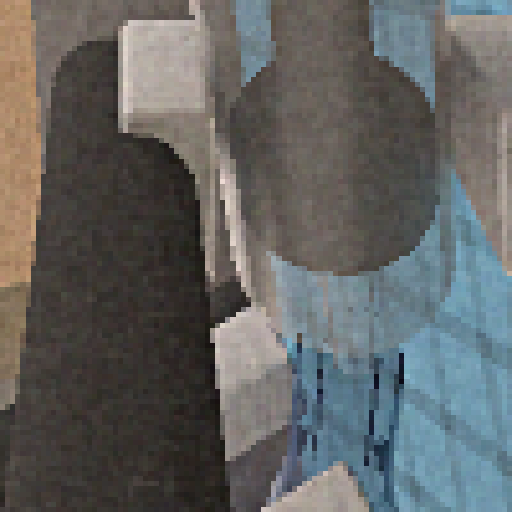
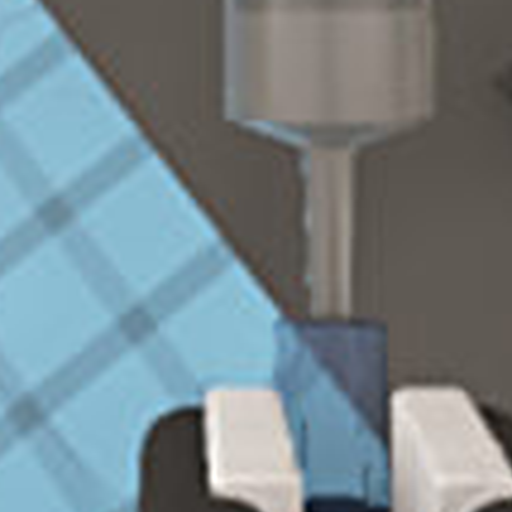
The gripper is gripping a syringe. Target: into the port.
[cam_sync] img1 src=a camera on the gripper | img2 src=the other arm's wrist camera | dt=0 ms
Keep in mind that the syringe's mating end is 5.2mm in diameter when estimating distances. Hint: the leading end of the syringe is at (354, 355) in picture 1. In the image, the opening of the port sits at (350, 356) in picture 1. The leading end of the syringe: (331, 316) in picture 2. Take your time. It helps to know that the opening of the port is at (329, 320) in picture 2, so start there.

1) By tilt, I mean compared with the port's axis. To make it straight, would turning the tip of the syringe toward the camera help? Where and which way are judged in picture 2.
Yes
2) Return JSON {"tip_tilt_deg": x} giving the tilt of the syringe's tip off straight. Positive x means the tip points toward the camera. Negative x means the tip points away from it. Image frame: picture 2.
{"tip_tilt_deg": -7}
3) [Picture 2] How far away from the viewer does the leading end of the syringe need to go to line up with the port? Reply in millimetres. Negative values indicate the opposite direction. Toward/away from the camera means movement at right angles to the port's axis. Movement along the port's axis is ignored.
-0.3
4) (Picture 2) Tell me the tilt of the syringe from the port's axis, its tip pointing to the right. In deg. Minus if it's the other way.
-1
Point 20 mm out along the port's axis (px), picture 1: (362, 231)
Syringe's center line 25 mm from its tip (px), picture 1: (339, 209)
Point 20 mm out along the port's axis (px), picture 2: (324, 115)
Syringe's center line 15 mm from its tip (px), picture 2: (329, 162)
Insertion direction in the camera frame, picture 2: [0.00, 0.97, -0.23]
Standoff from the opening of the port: 0.4 mm
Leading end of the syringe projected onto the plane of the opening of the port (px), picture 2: (332, 320)
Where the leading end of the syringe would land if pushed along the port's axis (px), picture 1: (353, 358)
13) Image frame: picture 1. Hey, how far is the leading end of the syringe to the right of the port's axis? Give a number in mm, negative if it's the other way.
0.4
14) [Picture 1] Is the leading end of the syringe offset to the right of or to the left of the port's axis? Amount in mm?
0.4 mm right
